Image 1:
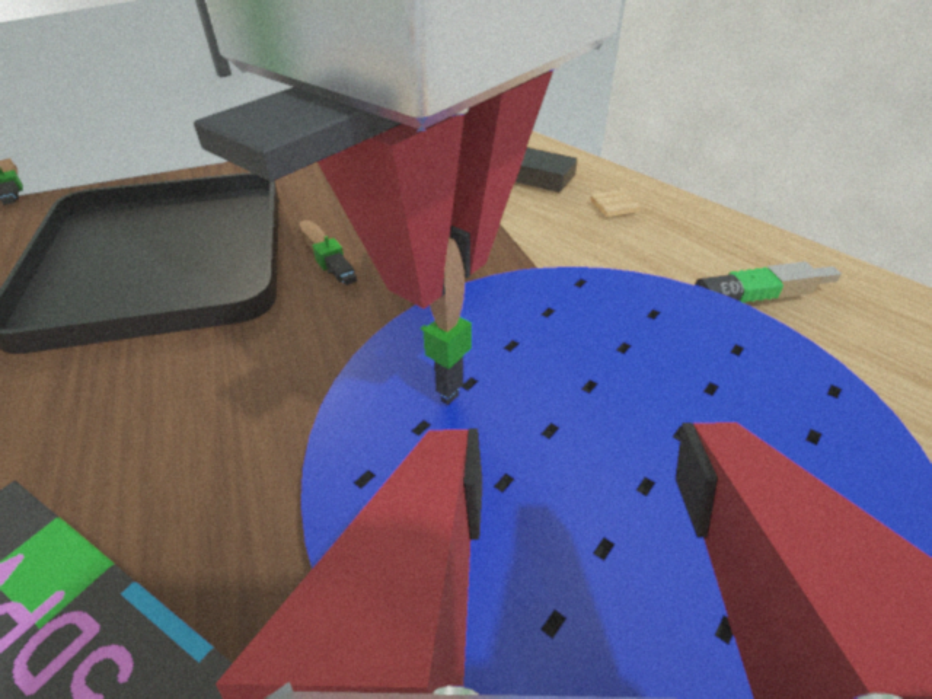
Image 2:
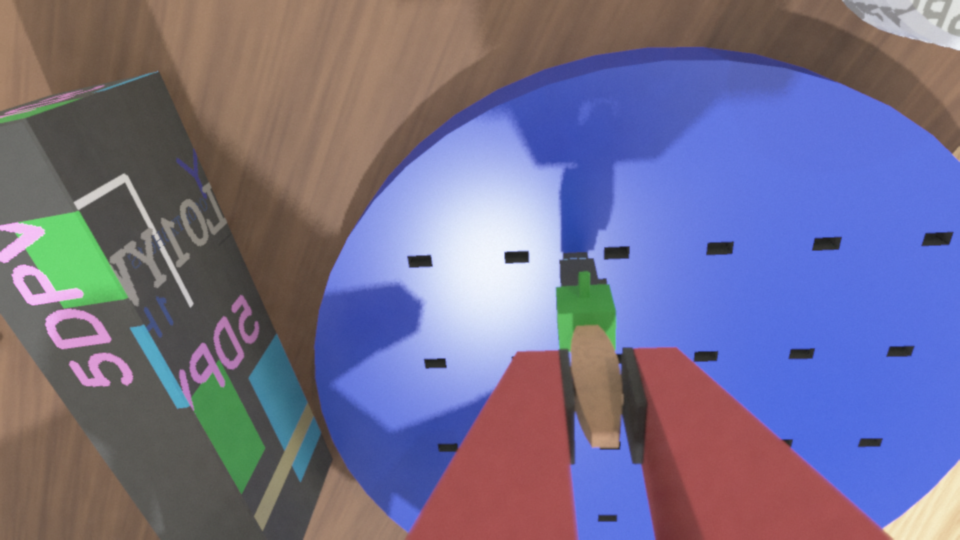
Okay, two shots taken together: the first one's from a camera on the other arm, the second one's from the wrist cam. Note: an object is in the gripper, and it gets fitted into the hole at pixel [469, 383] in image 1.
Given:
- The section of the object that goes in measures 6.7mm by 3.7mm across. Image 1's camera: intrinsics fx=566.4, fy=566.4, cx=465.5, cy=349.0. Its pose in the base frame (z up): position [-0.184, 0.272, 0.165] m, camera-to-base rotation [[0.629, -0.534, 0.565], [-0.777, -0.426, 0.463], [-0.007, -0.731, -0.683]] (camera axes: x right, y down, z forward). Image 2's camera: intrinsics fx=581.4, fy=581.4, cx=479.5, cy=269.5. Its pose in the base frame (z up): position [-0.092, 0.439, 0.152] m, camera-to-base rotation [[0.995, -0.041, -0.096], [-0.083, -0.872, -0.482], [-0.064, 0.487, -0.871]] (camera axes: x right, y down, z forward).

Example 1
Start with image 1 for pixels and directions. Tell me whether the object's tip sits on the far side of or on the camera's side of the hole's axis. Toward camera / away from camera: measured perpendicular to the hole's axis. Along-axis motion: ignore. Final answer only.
camera's side

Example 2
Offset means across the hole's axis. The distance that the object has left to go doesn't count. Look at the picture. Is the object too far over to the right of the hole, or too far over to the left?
left

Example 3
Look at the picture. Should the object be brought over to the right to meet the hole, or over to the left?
right

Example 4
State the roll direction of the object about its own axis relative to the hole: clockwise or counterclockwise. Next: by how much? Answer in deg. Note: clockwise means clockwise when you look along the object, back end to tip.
1° counterclockwise

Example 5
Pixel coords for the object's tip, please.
[450, 398]

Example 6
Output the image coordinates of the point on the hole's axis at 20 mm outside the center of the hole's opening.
[469, 344]

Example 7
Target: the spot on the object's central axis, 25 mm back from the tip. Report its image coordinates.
[448, 347]

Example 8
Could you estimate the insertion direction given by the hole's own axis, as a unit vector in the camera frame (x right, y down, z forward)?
[0.01, 0.73, 0.68]

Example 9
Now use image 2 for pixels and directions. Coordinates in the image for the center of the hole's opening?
[616, 252]

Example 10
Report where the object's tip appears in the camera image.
[574, 258]

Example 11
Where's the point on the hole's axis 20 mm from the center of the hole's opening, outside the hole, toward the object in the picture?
[628, 291]

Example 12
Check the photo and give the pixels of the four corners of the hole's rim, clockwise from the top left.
[603, 246], [630, 245], [629, 258], [603, 259]

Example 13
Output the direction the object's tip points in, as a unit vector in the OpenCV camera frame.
[0.06, -0.49, 0.87]

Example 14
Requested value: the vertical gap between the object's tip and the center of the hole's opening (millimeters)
1.8

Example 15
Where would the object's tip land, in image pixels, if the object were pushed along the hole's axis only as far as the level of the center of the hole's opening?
[574, 255]

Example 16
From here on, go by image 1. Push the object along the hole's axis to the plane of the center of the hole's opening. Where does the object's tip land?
[450, 401]

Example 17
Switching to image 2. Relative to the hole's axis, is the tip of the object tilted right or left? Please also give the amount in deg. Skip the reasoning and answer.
0°
